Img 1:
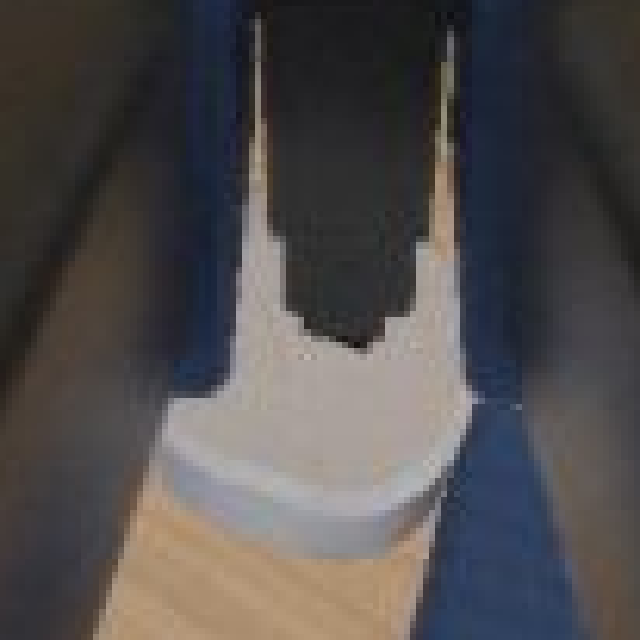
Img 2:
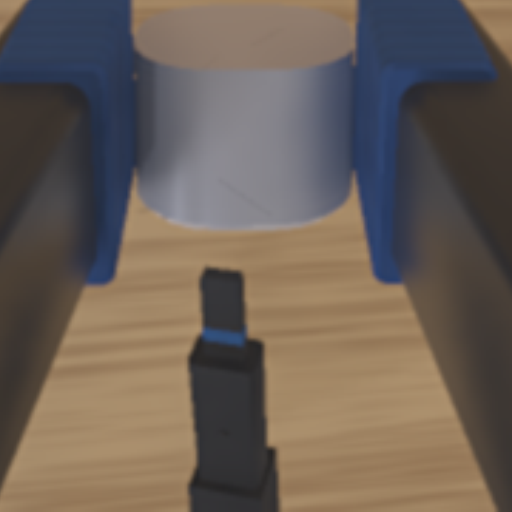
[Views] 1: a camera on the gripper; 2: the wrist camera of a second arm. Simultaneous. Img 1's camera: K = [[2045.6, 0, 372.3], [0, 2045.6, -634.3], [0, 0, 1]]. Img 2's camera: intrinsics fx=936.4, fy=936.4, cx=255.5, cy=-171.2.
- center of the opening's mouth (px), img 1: [338, 325]
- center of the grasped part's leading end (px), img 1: [347, 324]
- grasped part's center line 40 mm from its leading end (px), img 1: [353, 21]
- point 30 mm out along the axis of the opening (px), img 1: [360, 166]
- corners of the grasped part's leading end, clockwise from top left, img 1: [312, 308], [383, 309], [383, 341], [311, 339]
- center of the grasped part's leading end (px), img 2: [221, 273]
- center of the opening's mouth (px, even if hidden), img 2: [230, 180]
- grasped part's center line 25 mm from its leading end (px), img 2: [234, 484]
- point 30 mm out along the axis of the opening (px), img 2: [230, 444]
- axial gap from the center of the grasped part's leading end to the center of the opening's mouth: 9.0 mm
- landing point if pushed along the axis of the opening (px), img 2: [221, 191]
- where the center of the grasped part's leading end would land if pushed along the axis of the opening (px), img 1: [341, 364]

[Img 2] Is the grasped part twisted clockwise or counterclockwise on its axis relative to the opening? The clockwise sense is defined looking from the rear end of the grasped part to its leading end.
counterclockwise

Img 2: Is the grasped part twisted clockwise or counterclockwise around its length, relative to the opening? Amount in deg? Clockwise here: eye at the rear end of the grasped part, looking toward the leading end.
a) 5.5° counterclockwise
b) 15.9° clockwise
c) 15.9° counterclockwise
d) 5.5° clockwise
c

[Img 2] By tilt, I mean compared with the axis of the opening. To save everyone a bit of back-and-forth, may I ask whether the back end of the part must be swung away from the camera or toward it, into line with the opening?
Toward

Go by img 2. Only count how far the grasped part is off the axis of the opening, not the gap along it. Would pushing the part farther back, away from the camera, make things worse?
No

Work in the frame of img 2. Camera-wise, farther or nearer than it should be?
Nearer

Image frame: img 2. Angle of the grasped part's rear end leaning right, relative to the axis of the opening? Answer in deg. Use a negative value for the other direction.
3.0

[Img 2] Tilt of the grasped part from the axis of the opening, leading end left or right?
left

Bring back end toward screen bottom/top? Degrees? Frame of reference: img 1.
Toward screen bottom, 3.4°

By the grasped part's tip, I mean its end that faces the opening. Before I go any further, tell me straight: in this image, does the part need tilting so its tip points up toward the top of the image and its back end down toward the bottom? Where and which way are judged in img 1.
Yes

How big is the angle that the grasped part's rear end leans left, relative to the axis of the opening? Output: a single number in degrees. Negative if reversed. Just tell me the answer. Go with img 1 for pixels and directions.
2.1

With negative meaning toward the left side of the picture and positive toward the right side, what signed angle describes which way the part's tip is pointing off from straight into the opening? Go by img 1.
+2.1°
